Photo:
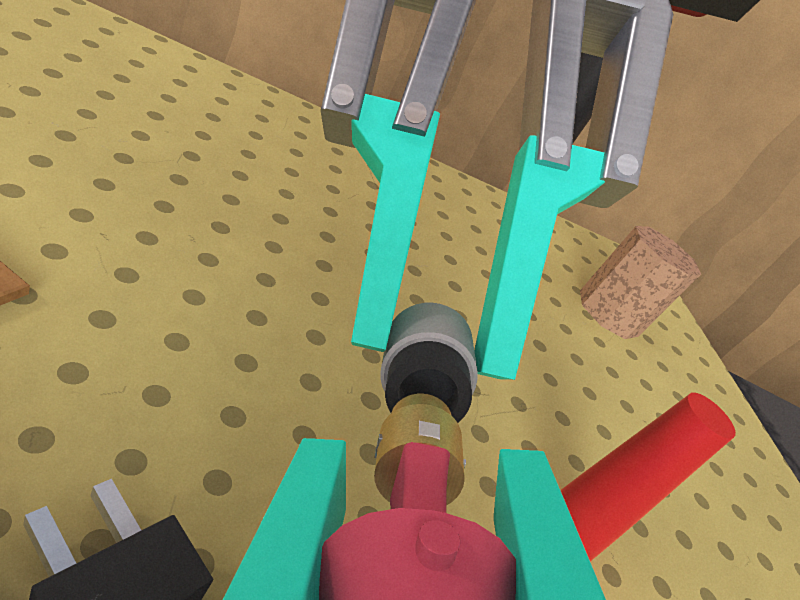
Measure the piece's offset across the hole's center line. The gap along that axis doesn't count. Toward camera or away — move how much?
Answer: 1.5 mm toward the camera.

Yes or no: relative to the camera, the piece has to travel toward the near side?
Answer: Yes

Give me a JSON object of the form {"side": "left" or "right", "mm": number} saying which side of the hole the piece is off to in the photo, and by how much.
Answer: {"side": "left", "mm": 1.2}

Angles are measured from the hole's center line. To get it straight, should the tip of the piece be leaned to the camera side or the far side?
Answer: Lean it 5° to the far side.
